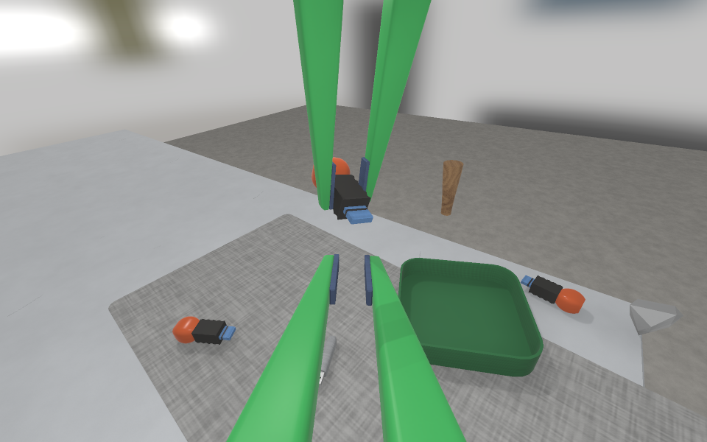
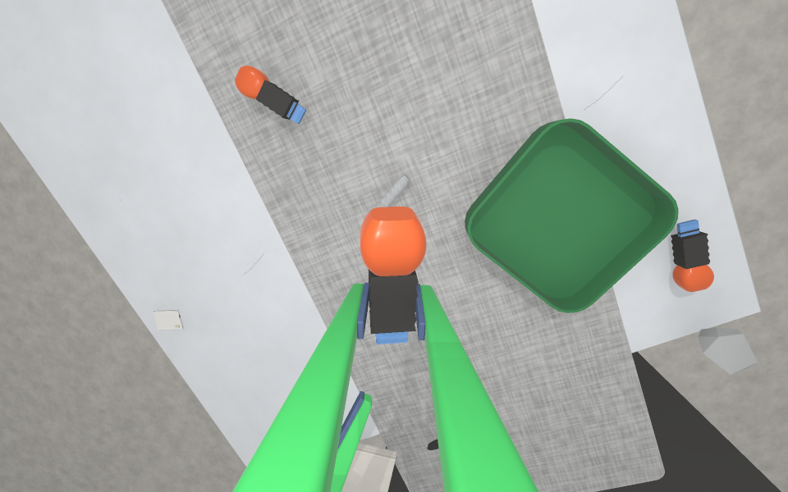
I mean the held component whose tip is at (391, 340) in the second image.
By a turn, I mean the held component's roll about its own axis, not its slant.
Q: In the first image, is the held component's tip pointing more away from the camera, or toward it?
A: Toward

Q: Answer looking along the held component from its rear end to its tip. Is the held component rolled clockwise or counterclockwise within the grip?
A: Counterclockwise

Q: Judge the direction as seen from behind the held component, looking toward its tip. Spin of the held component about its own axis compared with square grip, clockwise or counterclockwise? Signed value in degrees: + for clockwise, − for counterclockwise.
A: -6
